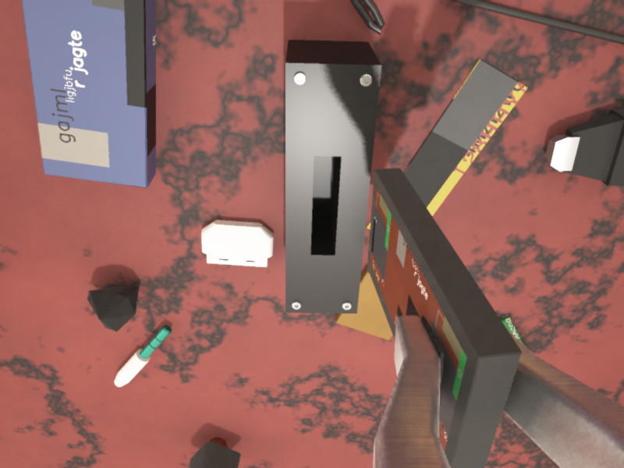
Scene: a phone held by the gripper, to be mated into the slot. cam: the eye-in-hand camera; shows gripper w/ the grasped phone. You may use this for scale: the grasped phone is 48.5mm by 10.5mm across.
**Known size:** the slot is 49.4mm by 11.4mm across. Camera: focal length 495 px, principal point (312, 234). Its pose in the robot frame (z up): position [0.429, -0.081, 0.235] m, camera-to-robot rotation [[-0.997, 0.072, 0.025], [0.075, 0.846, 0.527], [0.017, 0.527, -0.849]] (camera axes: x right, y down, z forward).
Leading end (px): (382, 220)
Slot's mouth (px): (325, 208)
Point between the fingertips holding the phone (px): (444, 339)
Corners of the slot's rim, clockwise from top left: (313, 156), (341, 156), (335, 255), (310, 255)
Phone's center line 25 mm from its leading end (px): (398, 253)
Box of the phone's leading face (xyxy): [366, 167, 399, 266]
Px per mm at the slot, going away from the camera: 2.0
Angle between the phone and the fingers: 19.6°
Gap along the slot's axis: 8 mm
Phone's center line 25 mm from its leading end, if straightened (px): (391, 252)
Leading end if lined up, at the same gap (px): (325, 217)
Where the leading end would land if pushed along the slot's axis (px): (380, 211)
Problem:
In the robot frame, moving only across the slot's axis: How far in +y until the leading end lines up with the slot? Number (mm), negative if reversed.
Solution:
-3
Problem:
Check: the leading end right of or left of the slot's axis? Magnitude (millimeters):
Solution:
23 mm right
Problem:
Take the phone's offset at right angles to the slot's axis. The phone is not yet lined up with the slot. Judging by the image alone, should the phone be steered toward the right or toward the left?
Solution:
Toward the left
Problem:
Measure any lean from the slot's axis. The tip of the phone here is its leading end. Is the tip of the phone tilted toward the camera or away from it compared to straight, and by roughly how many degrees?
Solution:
Toward the camera, 2.0°
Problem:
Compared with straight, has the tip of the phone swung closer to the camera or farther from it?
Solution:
closer
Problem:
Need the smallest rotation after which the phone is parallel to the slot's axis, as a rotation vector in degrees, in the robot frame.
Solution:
[1, 6, 0]
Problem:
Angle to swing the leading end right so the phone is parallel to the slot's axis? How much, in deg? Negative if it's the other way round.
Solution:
+6.3
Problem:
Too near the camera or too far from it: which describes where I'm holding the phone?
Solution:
Too far from it.
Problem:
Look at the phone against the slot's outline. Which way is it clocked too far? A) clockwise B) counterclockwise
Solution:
B
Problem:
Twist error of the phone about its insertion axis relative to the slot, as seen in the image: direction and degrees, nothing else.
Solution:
counterclockwise 1.6°
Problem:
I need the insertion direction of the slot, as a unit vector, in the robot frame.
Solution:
[0.00, 0.00, -1.00]
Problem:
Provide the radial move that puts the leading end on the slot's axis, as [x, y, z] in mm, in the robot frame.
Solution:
[24.1, -3.3, 0.0]
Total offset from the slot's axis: 24 mm
